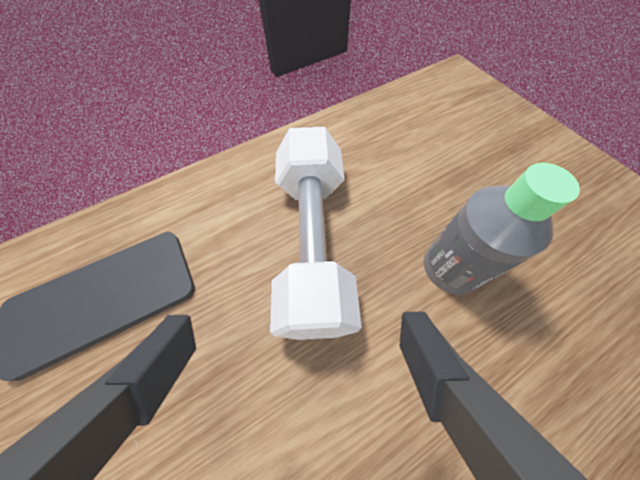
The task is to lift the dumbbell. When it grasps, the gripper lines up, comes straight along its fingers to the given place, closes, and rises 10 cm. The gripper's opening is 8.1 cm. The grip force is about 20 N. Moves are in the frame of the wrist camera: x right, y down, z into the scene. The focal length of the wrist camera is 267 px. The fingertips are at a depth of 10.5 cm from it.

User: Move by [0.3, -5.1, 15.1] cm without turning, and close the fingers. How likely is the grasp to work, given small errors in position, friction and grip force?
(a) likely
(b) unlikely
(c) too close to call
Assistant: c
